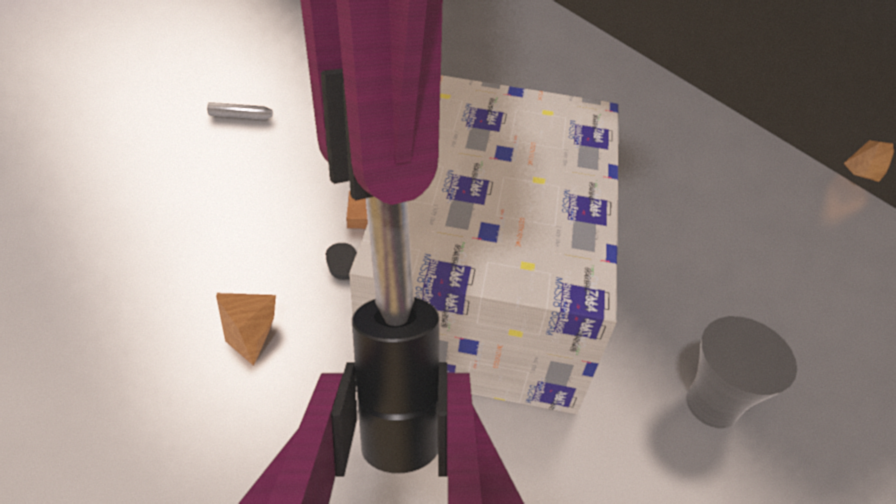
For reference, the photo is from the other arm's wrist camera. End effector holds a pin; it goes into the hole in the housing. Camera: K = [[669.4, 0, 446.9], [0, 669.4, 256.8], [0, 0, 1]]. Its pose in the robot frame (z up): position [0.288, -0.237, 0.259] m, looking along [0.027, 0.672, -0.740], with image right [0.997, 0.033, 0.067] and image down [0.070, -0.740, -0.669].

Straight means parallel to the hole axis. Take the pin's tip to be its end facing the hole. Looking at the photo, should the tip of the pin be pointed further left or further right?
It should be pointed further left.

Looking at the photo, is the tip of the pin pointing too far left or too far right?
It's pointing too far right.

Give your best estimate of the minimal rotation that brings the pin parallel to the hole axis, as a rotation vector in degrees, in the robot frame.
[1, 2, -1]

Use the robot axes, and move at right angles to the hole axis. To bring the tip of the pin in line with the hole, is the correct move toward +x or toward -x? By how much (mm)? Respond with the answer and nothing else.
0.4 mm -x

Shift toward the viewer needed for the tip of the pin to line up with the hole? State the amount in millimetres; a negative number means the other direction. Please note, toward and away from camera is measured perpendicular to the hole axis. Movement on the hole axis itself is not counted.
-2.1

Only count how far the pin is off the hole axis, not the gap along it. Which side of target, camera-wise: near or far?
Near.

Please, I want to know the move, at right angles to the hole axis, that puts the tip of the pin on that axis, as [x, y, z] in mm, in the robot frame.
[-0.4, 1.9, -0.8]
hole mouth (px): [395, 316]
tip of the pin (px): [396, 319]
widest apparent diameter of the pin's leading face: 22 px
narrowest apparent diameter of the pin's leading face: 11 px
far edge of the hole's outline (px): [395, 305]
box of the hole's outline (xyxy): [374, 305, 416, 327]
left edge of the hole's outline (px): [374, 317]
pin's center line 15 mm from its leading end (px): [391, 259]
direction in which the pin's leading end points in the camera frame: [0.04, 0.90, 0.43]
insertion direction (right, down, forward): [0.00, 0.90, 0.44]
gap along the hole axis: 0.2 mm
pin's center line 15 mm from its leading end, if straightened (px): [394, 259]
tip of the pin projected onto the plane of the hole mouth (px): [396, 320]
